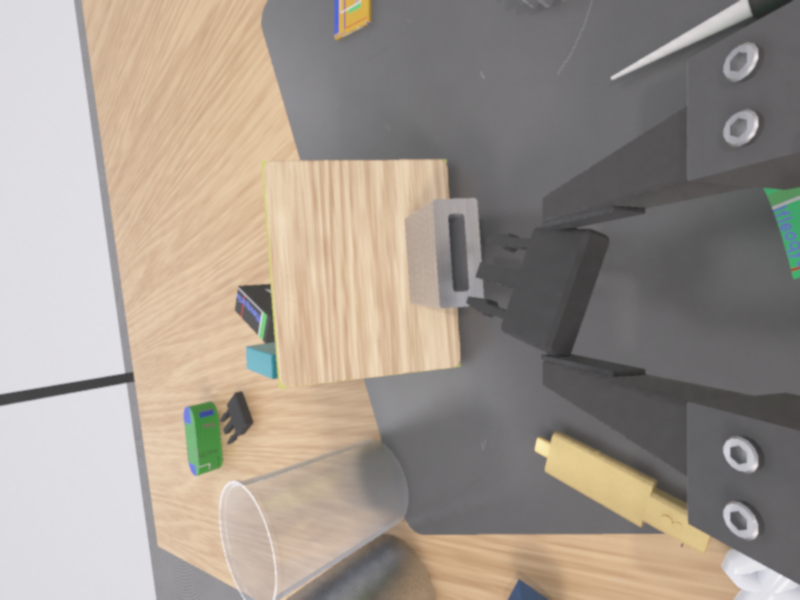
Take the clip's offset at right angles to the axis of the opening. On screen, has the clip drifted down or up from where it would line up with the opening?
Down

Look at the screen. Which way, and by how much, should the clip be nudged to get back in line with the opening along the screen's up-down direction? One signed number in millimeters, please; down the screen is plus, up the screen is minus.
-7.3 mm

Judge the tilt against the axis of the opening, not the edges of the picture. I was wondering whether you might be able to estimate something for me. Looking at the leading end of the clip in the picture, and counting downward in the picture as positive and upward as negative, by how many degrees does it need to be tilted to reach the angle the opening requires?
+9°

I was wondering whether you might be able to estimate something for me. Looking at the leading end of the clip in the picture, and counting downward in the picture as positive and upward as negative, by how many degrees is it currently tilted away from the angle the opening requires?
-9°

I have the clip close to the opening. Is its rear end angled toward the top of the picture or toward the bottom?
Bottom

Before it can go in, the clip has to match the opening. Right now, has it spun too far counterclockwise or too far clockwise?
clockwise

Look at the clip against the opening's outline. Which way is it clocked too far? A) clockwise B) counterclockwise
A

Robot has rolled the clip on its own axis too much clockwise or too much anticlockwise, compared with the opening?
clockwise

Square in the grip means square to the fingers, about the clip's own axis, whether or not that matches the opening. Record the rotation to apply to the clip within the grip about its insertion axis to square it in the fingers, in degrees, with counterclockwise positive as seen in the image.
+16°

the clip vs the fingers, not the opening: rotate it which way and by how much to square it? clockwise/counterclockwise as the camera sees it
counterclockwise, 16°

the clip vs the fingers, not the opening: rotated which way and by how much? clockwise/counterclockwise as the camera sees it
clockwise, 16°

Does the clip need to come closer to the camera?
Yes.

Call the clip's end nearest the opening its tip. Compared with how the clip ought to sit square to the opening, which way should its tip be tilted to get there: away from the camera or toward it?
Away from the camera

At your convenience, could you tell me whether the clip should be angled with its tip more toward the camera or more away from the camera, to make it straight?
Away

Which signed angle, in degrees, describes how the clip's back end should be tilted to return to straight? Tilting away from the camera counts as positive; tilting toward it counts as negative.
-2°
